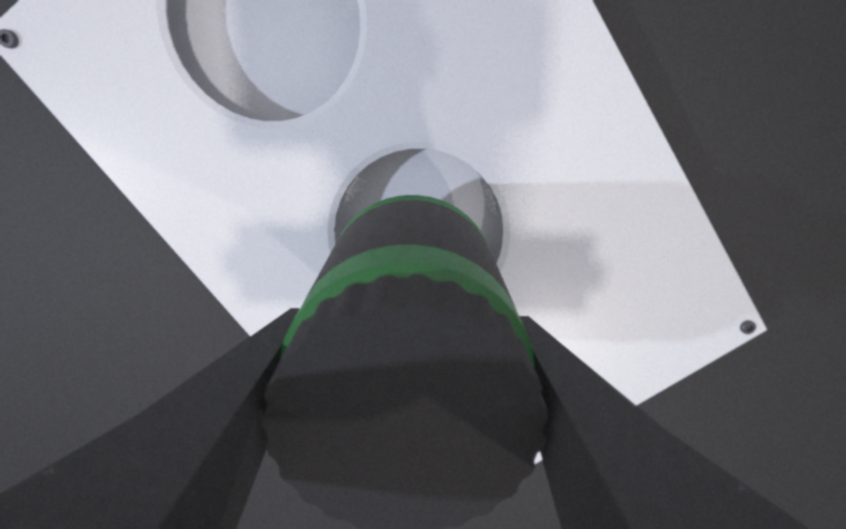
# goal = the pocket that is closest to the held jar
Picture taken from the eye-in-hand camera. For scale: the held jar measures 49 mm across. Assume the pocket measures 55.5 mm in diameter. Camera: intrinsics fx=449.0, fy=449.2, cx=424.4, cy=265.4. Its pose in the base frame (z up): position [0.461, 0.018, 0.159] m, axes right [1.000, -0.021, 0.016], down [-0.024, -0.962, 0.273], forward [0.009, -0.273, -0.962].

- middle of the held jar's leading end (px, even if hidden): (412, 271)
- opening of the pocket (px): (419, 236)
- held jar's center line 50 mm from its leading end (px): (408, 362)
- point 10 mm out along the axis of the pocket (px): (419, 243)
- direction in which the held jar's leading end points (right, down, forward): [-0.01, -0.36, 0.93]

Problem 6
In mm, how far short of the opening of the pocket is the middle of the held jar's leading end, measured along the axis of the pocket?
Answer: Unclear when looking along the axis: about 7 to 22 mm. A side view would help.
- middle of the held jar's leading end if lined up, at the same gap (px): (419, 242)
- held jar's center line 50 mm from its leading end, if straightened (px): (409, 341)
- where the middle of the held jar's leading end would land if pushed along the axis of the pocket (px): (412, 263)

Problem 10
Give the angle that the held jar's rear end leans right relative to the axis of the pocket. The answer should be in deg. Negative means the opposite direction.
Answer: 0

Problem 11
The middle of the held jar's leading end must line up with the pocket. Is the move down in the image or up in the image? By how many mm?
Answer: up, 9.0 mm

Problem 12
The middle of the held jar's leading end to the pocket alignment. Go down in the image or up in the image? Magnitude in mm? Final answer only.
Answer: up, 9.0 mm

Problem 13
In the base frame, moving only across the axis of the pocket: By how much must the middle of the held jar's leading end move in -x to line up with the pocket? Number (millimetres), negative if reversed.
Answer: -2.3

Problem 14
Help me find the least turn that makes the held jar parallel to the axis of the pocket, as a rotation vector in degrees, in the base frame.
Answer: [-5, 0, 0]

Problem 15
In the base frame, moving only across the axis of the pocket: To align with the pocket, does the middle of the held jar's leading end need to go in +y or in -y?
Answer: +y

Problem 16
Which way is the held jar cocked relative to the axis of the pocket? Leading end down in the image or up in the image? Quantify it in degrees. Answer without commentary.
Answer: up, 5°

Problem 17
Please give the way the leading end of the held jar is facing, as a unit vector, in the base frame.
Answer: [0.01, 0.10, -1.00]
